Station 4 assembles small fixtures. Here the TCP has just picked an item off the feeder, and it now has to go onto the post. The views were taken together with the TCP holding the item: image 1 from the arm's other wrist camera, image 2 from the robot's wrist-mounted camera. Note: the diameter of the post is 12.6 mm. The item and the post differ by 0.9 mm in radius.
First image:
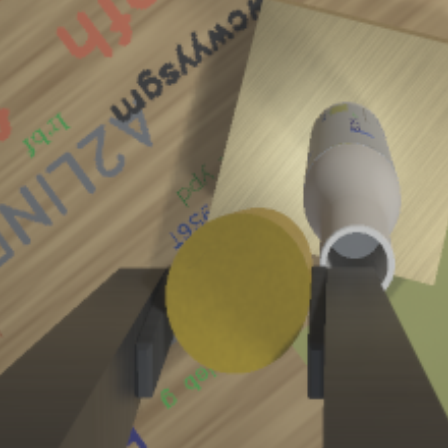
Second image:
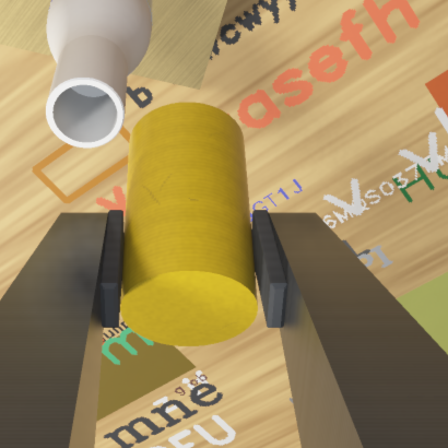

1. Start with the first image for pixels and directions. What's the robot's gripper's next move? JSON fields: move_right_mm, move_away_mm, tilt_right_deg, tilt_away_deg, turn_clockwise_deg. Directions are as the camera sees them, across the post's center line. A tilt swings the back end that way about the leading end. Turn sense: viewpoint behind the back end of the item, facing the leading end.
{"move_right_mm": 16.1, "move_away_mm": 0.4, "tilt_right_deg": 0, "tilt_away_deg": 15, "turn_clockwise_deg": 0}
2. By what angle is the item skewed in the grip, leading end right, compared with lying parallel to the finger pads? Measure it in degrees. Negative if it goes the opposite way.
-1
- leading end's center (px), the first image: [257, 267]
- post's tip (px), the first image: [357, 264]
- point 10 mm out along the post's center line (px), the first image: [359, 289]
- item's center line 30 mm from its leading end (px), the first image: [238, 290]
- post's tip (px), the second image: [85, 114]
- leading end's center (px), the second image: [186, 143]
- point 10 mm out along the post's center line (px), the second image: [80, 145]
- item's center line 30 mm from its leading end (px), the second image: [188, 308]
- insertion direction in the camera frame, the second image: [0.00, -0.56, 0.83]
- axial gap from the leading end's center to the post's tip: 6 mm
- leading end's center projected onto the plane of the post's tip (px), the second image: [185, 124]
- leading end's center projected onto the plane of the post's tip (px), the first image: [260, 252]
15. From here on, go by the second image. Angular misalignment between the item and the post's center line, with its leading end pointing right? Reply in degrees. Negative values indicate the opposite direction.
0
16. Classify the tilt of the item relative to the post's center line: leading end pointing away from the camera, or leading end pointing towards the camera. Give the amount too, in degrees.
towards, 15 degrees
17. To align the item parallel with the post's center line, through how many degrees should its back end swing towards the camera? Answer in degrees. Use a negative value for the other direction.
+15
